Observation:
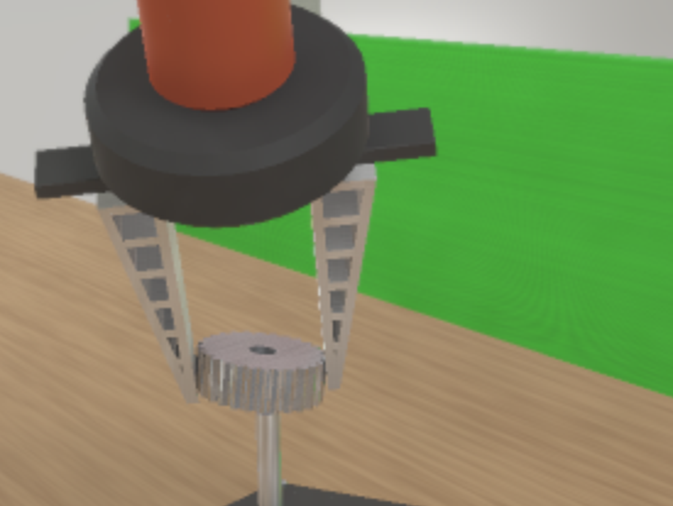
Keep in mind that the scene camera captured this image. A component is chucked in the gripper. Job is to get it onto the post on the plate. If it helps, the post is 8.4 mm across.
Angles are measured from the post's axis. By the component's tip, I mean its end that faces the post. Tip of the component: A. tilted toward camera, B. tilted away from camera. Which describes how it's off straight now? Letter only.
B
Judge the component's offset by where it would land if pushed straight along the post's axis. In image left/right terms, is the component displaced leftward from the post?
Yes
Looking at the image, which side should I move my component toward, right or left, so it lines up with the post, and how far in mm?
Right, 2.8 mm
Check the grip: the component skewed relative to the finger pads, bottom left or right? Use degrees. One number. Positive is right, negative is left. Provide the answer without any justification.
-11.4
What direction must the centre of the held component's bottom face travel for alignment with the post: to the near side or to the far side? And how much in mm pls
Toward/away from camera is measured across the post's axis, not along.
Unclear from this view: somewhere between 0.0 mm and 14.0 mm to the far side. A closer look or another angle would help.
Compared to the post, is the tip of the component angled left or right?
Left.
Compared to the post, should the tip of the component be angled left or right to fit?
Right.
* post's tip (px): (267, 411)
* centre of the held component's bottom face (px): (258, 392)
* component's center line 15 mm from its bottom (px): (262, 351)
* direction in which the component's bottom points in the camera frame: [-0.08, 0.94, 0.34]
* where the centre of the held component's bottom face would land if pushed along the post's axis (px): (259, 413)
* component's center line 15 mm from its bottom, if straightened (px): (256, 350)
